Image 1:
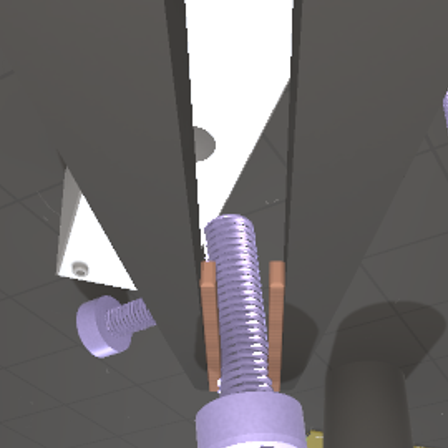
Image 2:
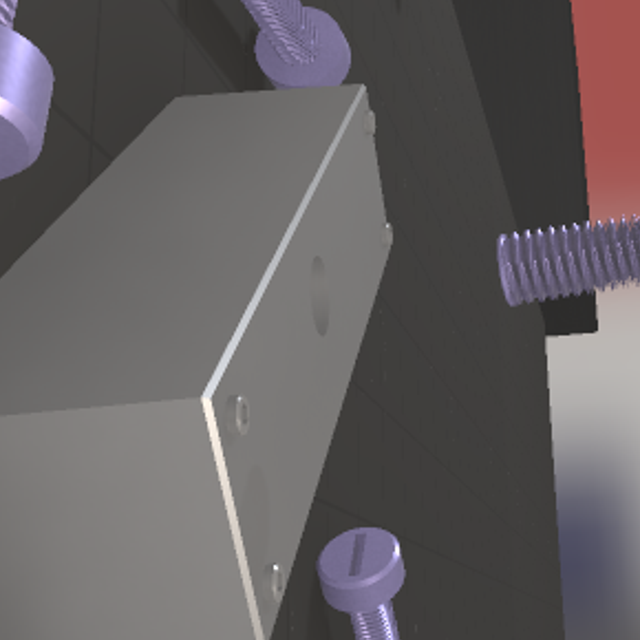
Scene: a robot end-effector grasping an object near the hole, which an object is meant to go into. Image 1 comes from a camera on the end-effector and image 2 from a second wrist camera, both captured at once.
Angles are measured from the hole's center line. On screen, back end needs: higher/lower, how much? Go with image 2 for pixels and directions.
Lower, 4°
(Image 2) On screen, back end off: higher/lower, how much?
Higher, 4°
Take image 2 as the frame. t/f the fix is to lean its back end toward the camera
false
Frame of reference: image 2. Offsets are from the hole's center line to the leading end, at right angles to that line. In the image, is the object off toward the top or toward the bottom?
Top
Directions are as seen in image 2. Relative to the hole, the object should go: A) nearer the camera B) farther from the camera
B
